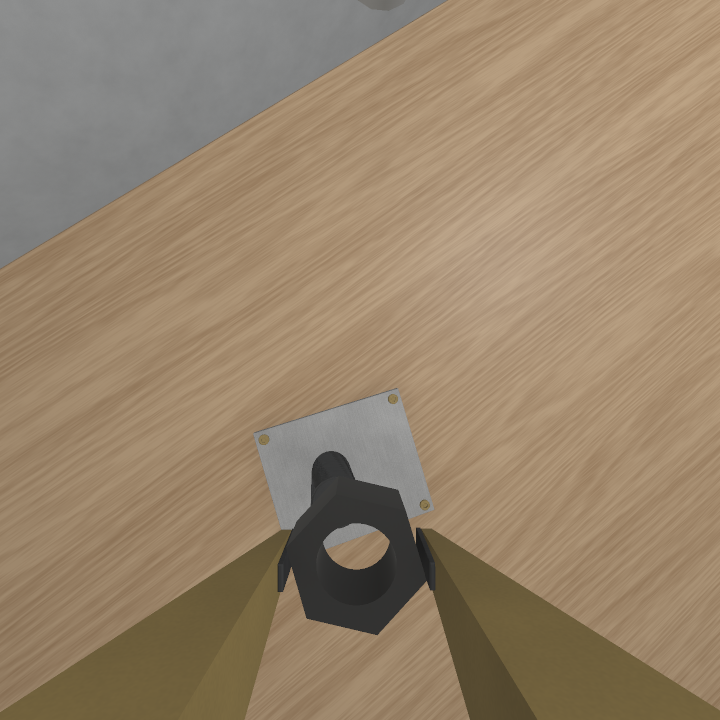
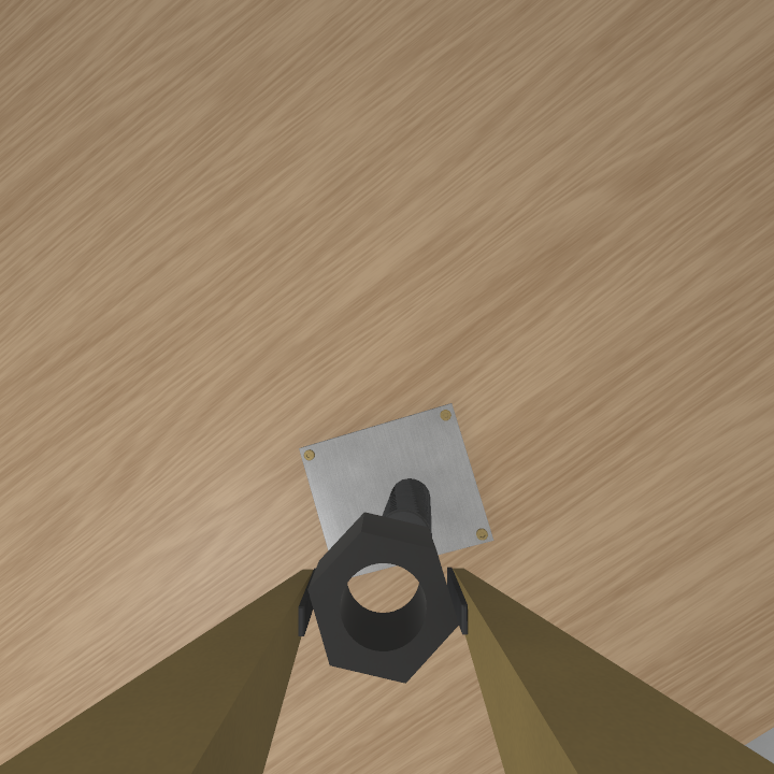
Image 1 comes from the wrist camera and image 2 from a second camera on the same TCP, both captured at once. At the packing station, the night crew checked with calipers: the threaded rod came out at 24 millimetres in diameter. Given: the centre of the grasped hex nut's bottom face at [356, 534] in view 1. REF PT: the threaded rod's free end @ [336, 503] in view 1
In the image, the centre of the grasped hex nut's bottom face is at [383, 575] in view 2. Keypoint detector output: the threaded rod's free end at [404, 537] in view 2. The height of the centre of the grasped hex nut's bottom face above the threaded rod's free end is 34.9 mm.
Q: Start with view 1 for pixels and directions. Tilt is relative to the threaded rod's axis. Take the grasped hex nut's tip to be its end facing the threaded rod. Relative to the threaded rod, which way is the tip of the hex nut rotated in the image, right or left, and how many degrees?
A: Right, 6.4 degrees
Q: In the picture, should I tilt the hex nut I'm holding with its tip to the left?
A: Yes
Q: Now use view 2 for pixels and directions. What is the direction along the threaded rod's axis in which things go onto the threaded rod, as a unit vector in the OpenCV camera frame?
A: [0.10, 0.02, 0.99]
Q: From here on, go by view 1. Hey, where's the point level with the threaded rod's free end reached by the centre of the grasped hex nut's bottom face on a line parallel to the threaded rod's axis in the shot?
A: [347, 502]
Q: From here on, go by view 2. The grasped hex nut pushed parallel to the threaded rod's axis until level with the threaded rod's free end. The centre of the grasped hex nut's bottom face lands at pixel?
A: [392, 537]
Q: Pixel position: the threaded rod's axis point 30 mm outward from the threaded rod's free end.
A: [399, 568]
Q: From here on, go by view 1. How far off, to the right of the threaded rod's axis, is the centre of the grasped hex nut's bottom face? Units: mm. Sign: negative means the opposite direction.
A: 5.0
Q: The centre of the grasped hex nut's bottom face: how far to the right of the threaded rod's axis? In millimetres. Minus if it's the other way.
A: 5.0
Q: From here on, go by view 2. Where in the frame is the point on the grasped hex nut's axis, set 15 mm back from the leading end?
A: [383, 597]
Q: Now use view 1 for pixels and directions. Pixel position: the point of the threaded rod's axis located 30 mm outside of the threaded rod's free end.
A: [341, 530]
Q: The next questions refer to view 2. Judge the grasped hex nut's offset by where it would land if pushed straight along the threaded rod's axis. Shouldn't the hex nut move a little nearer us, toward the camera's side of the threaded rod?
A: Yes
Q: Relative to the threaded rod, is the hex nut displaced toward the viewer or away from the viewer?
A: Away from the viewer
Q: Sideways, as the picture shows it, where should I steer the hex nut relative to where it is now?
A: Further right
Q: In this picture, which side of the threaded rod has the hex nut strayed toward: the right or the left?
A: It has strayed toward the left.
